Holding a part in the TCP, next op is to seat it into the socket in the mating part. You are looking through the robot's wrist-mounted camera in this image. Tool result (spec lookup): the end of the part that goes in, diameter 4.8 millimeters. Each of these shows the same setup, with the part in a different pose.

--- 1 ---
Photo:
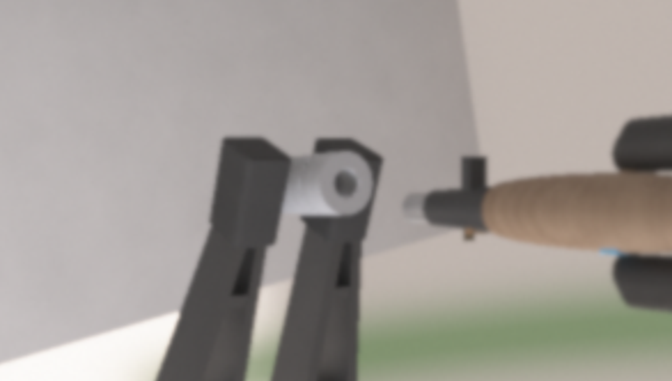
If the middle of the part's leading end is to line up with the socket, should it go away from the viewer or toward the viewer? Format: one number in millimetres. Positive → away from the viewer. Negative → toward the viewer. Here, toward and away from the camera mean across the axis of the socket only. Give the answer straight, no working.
-0.9
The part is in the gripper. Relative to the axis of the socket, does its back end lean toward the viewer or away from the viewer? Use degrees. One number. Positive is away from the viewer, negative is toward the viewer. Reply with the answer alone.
2.6
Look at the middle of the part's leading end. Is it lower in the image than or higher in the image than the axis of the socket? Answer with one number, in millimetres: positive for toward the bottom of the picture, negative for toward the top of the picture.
4.2
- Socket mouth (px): [346, 183]
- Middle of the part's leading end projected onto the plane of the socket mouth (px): [350, 207]
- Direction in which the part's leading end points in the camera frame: [-0.50, -0.01, 0.87]
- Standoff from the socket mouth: 17.3 mm

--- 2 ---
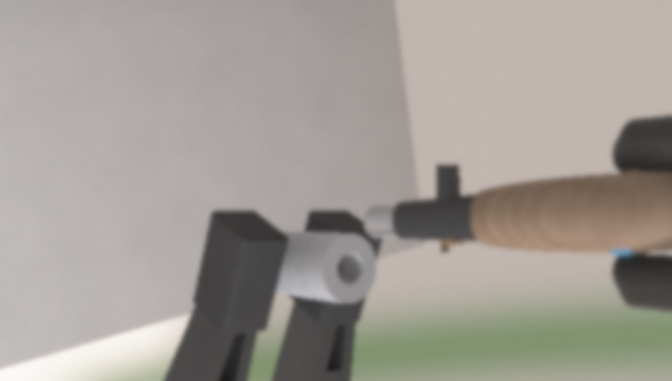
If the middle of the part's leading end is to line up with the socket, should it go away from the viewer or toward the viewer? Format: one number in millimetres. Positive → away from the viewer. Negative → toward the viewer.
2.8
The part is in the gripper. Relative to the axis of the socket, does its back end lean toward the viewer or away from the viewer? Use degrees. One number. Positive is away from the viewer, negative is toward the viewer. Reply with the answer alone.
13.2
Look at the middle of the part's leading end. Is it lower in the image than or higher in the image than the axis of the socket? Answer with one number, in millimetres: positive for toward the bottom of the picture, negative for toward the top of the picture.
-7.5
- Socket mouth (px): [350, 268]
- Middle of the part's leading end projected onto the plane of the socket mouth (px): [339, 220]
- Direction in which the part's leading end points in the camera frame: [-0.71, 0.04, 0.70]
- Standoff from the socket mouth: 8.3 mm

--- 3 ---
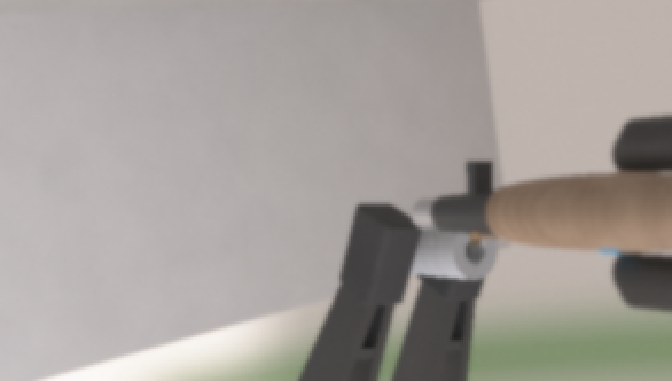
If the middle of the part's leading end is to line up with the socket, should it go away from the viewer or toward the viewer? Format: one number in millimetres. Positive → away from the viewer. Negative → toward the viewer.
28.6
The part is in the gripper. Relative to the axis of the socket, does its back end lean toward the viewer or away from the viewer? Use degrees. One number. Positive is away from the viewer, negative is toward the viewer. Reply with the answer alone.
-0.5
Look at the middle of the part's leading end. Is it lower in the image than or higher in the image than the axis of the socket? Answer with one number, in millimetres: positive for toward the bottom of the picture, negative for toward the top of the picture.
-6.2
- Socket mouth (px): [475, 251]
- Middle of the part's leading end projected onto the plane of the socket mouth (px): [354, 213]
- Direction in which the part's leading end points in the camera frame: [-0.45, 0.01, 0.89]
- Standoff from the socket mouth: 19.2 mm

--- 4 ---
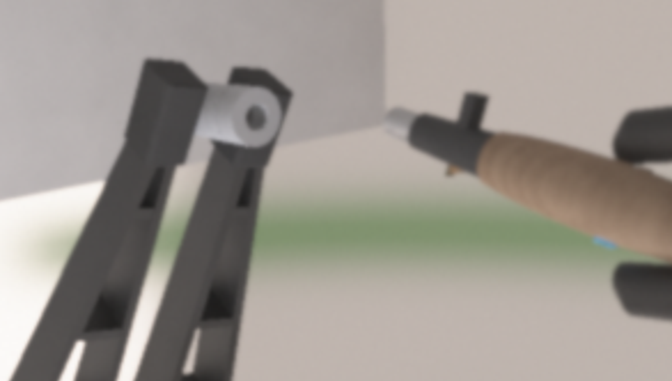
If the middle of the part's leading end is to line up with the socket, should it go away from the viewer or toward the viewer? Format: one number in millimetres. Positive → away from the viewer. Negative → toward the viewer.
1.7
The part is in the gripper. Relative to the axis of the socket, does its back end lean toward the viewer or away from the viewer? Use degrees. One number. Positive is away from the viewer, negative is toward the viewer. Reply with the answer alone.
7.6
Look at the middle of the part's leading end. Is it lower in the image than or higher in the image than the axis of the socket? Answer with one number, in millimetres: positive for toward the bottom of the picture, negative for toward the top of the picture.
-2.6
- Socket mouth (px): [256, 117]
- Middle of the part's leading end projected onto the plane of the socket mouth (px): [251, 102]
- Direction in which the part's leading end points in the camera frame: [-0.62, -0.34, 0.71]
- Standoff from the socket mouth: 38.3 mm

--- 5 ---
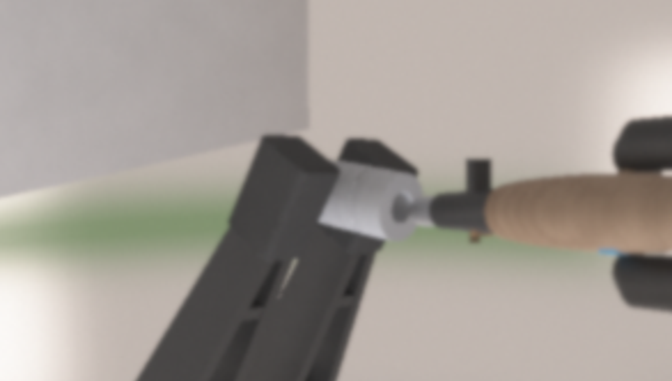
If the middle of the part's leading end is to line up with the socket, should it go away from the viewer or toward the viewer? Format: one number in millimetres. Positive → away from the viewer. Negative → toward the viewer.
-1.1
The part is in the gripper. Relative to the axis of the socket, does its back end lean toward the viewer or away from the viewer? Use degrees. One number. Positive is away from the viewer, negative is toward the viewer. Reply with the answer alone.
-15.1
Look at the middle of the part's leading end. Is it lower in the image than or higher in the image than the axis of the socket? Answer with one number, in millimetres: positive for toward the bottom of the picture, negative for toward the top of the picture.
-0.2
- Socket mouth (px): [402, 207]
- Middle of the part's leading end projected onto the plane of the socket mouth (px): [406, 207]
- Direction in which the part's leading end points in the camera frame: [-0.46, 0.00, 0.89]
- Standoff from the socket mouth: 2.9 mm

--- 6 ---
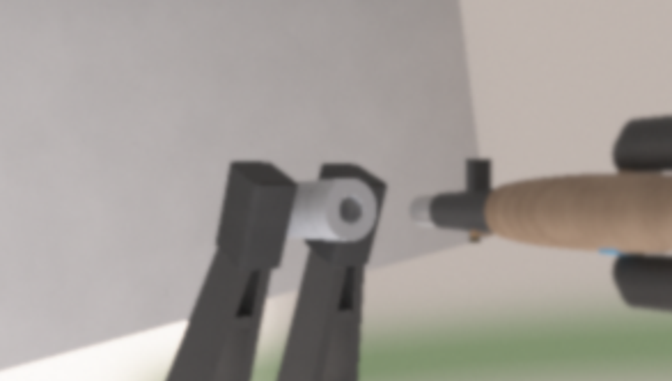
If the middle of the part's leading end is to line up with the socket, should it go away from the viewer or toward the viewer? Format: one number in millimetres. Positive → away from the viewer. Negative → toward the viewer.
0.0
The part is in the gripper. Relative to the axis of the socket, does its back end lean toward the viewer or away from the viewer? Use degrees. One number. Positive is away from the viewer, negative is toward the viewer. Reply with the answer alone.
0.0
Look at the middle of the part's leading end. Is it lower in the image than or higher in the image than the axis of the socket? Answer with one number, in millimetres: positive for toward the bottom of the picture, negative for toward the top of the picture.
0.0
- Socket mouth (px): [351, 209]
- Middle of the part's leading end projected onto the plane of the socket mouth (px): [351, 209]
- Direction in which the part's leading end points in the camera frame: [-0.46, 0.00, 0.89]
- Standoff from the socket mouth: 19.4 mm

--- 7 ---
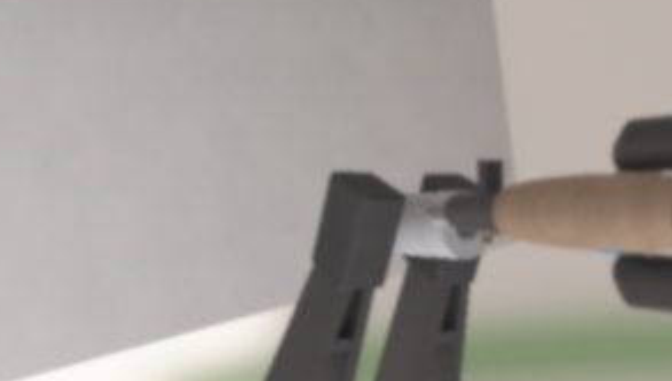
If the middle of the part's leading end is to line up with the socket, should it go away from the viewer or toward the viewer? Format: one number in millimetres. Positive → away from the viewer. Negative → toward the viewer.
6.3
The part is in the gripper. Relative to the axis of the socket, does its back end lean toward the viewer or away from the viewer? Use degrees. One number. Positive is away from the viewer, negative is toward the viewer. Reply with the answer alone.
-4.7
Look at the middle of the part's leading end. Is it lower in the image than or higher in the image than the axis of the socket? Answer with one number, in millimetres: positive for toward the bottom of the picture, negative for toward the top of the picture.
-2.2
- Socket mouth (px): [467, 225]
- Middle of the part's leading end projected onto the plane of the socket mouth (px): [437, 211]
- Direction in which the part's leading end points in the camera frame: [-0.37, 0.00, 0.93]
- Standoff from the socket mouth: 0.3 mm

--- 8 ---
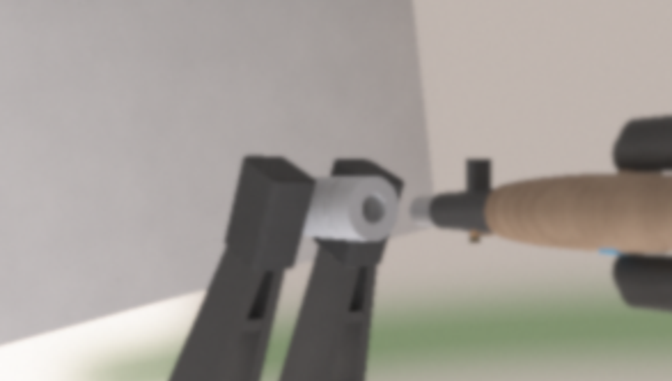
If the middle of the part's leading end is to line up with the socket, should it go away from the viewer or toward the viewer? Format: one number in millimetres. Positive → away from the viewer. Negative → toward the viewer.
0.0
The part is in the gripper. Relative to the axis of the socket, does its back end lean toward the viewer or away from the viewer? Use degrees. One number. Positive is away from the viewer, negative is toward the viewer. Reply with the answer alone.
-3.9
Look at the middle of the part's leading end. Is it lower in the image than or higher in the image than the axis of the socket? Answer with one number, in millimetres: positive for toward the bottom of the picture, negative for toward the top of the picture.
0.0
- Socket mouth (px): [373, 208]
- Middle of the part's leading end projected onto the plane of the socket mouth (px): [373, 208]
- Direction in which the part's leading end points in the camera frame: [-0.46, 0.00, 0.89]
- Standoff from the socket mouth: 11.6 mm
